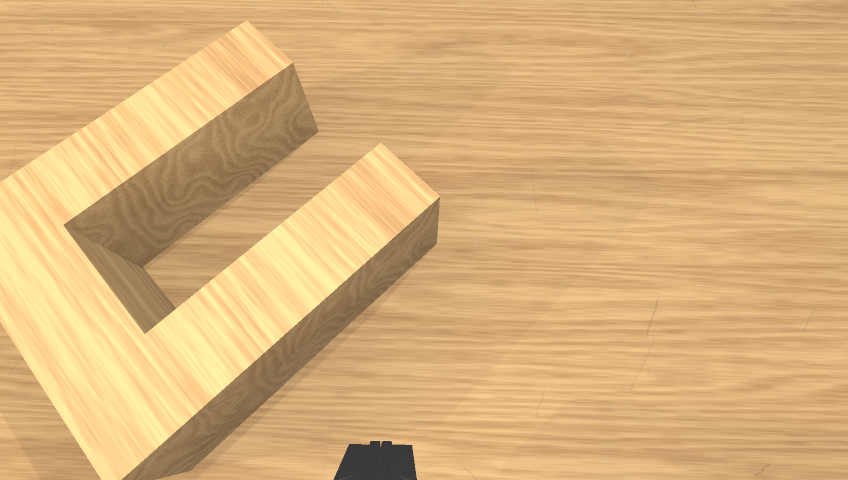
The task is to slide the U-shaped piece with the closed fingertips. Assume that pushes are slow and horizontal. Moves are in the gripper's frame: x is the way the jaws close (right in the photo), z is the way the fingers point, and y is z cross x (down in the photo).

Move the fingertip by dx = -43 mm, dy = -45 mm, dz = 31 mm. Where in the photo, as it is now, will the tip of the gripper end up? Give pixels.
[236, 248]

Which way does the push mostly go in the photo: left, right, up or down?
up

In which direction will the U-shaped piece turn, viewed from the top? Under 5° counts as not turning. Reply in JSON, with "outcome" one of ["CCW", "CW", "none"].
{"outcome": "CCW"}

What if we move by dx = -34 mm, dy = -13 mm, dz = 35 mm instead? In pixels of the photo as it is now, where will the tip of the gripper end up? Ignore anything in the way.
[279, 348]
